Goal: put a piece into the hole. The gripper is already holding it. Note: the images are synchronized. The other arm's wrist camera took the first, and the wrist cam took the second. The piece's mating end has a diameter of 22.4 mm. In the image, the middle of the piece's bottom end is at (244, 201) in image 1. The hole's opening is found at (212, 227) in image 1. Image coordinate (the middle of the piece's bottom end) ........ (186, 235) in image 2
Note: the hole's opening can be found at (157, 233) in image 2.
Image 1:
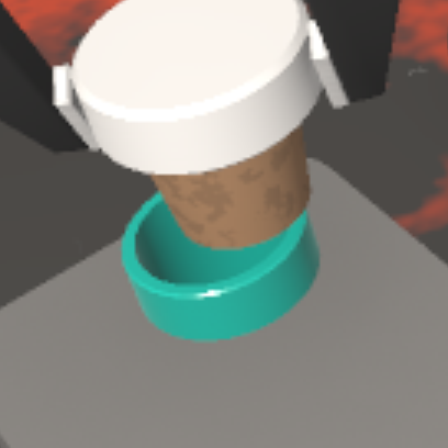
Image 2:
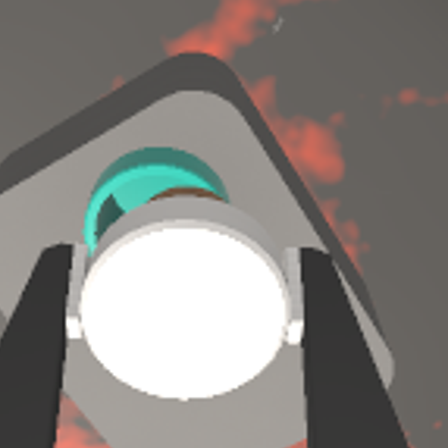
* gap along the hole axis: 2.9 mm
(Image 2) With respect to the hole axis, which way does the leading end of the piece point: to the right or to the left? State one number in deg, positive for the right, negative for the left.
0
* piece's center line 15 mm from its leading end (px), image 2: (185, 275)
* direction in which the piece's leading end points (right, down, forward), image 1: [0.17, 0.72, 0.68]
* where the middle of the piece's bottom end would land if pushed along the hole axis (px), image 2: (186, 228)
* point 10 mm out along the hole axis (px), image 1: (193, 174)
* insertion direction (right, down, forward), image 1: [0.17, 0.72, 0.68]
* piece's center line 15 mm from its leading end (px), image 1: (215, 119)
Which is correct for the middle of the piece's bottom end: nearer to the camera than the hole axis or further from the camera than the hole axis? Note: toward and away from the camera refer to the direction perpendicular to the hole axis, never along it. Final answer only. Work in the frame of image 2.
nearer
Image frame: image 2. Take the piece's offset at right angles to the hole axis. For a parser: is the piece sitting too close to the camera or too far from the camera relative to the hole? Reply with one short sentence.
It is too close to the camera.
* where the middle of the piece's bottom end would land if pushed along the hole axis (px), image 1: (249, 216)
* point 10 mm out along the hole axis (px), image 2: (155, 258)
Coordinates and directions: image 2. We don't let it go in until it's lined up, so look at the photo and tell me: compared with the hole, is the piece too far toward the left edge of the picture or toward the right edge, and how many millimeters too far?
Toward the right edge, 5.2 mm
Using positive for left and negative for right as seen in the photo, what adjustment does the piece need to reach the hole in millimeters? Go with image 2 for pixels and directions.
+5.2 mm
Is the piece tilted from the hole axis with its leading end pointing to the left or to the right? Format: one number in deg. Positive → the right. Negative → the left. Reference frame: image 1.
0
